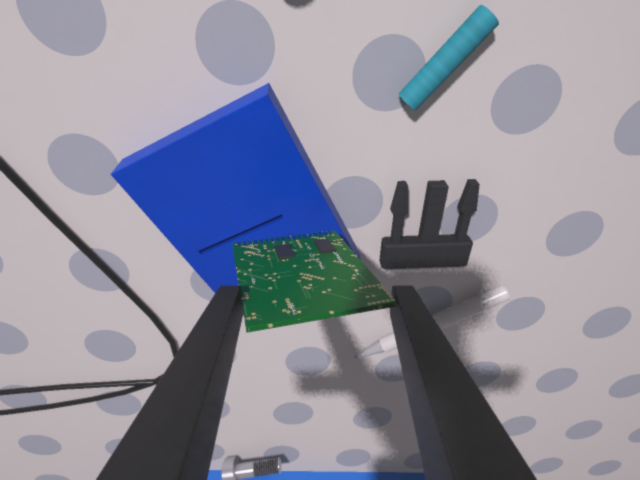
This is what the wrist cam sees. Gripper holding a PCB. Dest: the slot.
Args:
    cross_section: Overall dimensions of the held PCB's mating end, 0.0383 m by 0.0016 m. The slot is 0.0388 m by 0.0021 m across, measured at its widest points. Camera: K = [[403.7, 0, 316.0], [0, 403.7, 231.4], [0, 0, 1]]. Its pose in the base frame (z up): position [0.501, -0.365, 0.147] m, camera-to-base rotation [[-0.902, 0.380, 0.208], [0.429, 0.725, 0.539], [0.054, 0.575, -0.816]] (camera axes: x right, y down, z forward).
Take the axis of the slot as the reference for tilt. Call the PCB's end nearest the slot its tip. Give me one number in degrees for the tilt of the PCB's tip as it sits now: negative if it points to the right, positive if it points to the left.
+9°

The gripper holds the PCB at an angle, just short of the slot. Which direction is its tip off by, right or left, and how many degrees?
Left, 9 degrees

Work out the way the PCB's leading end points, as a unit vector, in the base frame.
[0.29, 0.14, -0.95]

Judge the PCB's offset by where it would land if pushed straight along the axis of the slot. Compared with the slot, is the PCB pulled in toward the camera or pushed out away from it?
Pulled in

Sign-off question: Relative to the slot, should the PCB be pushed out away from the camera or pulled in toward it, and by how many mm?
Out away from the camera, 9 mm

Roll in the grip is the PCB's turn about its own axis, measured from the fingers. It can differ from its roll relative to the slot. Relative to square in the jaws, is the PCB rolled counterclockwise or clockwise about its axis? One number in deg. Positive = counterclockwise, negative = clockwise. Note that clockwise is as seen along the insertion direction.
2

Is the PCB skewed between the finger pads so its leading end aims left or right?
left

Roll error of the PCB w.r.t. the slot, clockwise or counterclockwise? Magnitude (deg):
clockwise, 26°

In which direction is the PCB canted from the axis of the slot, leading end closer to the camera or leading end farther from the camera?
farther

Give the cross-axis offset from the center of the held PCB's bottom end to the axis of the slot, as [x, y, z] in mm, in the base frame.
[19.4, -1.9, 0.0]

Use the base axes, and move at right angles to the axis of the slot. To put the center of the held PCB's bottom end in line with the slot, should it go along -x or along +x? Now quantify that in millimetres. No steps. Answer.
+x, 19 mm

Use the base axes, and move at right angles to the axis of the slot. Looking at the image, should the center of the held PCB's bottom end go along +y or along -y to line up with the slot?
-y

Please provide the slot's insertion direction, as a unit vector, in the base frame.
[0.00, 0.00, -1.00]

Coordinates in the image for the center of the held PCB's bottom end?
[284, 238]

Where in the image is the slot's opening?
[240, 235]

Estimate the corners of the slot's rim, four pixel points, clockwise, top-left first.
[197, 251], [281, 214], [284, 218], [201, 254]

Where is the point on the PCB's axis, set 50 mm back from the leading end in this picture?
[319, 305]

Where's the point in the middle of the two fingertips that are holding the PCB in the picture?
[316, 298]

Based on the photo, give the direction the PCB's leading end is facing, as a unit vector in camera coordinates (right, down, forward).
[-0.25, -0.33, 0.91]

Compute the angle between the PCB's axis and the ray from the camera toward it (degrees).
23°

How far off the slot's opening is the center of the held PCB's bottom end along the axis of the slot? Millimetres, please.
12 mm

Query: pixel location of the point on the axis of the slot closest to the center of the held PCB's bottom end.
[236, 253]

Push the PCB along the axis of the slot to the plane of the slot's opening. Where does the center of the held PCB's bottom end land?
[285, 220]
